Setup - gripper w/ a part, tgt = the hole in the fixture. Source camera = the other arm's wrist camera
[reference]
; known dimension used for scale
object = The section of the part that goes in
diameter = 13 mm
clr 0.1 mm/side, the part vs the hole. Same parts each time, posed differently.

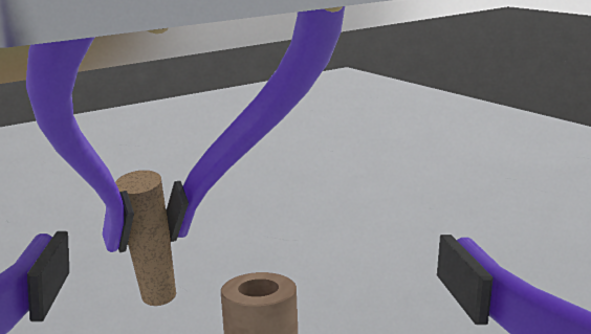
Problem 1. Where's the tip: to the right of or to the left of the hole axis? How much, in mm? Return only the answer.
32.0 mm left
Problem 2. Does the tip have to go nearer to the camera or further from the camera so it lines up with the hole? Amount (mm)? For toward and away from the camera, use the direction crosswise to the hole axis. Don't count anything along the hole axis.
1.8 mm further
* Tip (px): (159, 295)
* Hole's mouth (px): (258, 287)
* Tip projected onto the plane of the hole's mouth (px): (159, 298)

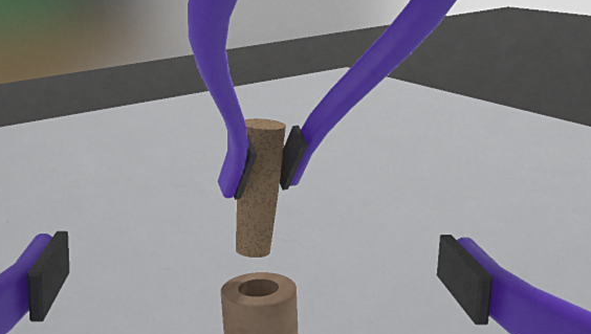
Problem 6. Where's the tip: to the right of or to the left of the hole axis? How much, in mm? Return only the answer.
1.1 mm left
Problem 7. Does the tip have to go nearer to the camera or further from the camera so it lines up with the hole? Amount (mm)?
3.4 mm nearer
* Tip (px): (252, 251)
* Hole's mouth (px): (258, 287)
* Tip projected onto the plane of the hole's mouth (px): (254, 283)

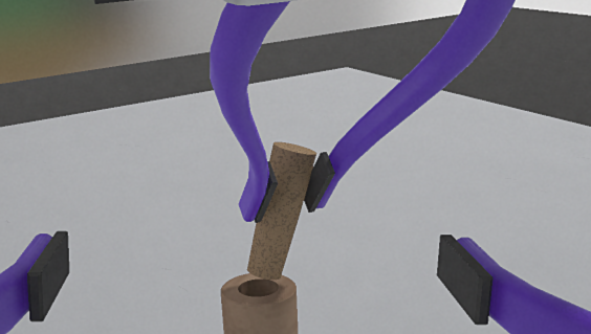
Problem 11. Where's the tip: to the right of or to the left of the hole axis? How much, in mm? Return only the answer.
2.0 mm right
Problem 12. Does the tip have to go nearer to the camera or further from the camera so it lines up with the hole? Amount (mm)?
0.9 mm nearer
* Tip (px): (263, 273)
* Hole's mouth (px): (258, 287)
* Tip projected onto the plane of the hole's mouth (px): (264, 286)

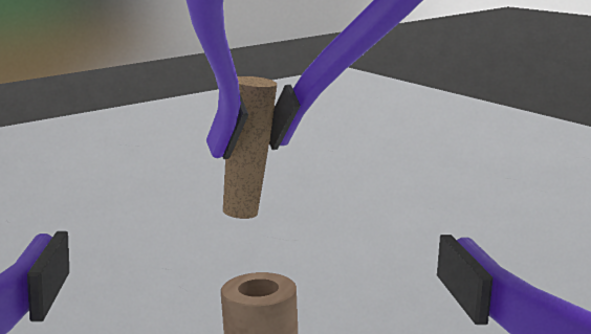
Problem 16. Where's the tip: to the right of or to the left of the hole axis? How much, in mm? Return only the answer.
4.3 mm left
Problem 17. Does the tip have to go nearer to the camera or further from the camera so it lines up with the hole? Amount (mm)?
3.7 mm nearer
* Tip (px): (240, 212)
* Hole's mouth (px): (258, 287)
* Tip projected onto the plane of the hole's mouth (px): (244, 283)

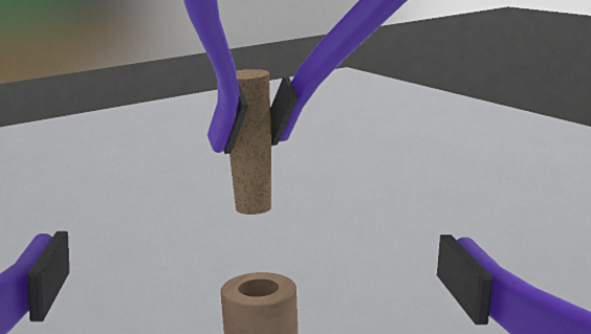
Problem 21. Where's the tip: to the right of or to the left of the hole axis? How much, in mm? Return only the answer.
0.0 mm
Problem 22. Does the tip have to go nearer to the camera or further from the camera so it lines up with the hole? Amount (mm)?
0.0 mm
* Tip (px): (253, 208)
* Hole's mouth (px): (258, 287)
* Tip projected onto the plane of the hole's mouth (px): (258, 287)

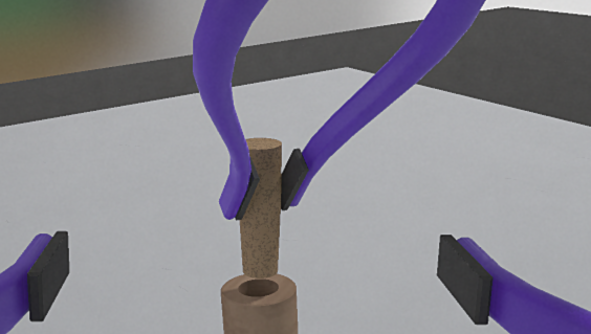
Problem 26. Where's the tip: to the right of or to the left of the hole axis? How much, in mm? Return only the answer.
0.9 mm right
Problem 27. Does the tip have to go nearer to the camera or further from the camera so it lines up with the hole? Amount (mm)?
2.0 mm further
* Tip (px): (260, 271)
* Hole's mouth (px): (258, 287)
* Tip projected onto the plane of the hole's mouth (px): (261, 290)

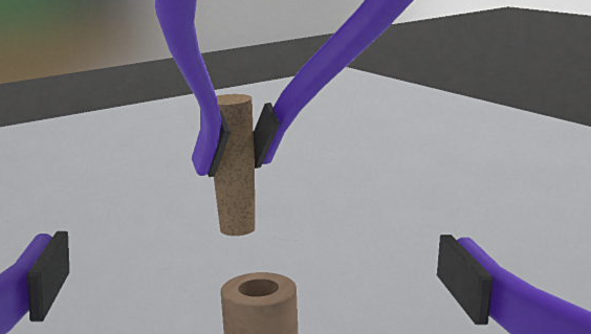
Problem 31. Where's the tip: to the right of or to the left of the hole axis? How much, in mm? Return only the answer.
5.4 mm left
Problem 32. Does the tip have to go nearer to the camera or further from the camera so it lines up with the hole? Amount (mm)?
1.9 mm nearer
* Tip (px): (237, 229)
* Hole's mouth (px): (258, 287)
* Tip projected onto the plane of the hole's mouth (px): (241, 286)

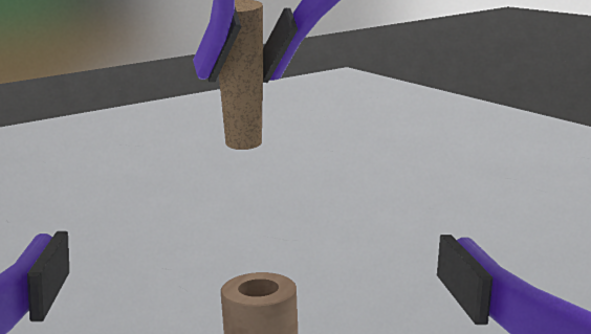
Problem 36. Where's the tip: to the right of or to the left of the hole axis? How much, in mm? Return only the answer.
1.8 mm left
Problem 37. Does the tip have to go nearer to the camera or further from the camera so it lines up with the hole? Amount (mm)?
3.9 mm nearer
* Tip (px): (243, 142)
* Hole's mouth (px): (258, 287)
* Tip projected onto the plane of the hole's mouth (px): (252, 282)
